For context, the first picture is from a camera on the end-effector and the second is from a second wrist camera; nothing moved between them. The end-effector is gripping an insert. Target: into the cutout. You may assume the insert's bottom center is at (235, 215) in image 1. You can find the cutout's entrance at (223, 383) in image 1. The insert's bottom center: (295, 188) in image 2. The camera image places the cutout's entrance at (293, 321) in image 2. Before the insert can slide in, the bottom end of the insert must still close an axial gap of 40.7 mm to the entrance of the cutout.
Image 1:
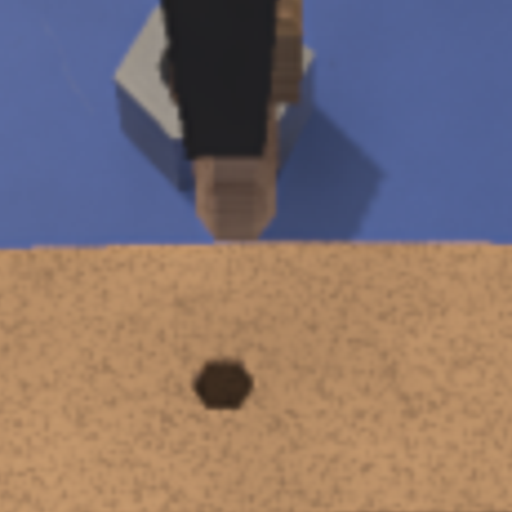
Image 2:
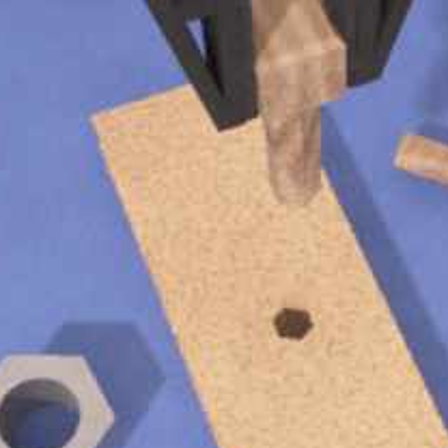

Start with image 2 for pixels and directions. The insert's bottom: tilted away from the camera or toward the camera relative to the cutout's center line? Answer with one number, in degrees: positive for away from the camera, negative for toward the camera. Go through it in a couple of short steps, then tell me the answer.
If it were straight, the insert would be seen about 34° from end-on
It's seen about 35° from end-on
Its top leans 35 - 34 = 1° away from the camera, so its bottom points toward the camera
So: -1

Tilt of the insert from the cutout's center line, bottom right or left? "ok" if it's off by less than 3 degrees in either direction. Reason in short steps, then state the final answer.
Bottom at (295, 188)
30 mm back along its center line: (287, 54)
If it were straight, that would be at (296, 56)
The difference has a component of 8.6 px left
At about 7.49 px/mm, that's 8.6 / 7.49 = 1.1 mm
Its top leans asin(1.1 / 30) = 2° that way, so its bottom points right
So: ok

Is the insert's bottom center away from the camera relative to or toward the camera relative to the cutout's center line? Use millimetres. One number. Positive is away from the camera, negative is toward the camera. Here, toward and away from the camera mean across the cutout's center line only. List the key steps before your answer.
Image 2: bottom at (295, 188), cutout at (293, 321)
Image 1: bottom at (235, 215), cutout at (223, 383)
Let g be the gap along the axis, d the offset away from image 2's camera, and s the offset to the right in image 2
s ≈ 0.4 mm
In image 2 it looks 21.3 mm out along the axis: 0.45 g + 0.89 d = 21.3
In image 1 it looks 18.0 mm out along the axis: 0.48 g - 0.38 d - 0.79 s = 18.0
Solving: g = 40.8 mm, d = 3.3 mm
So: 3.3
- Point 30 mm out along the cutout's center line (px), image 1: (213, 258)
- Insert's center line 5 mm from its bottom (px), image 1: (235, 187)
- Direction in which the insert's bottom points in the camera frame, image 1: [0.01, 0.36, 0.93]
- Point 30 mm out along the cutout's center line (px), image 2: (292, 240)
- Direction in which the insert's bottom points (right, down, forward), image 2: [0.05, 0.32, 0.94]
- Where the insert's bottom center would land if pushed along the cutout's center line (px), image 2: (295, 307)
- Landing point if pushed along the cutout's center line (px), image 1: (244, 394)
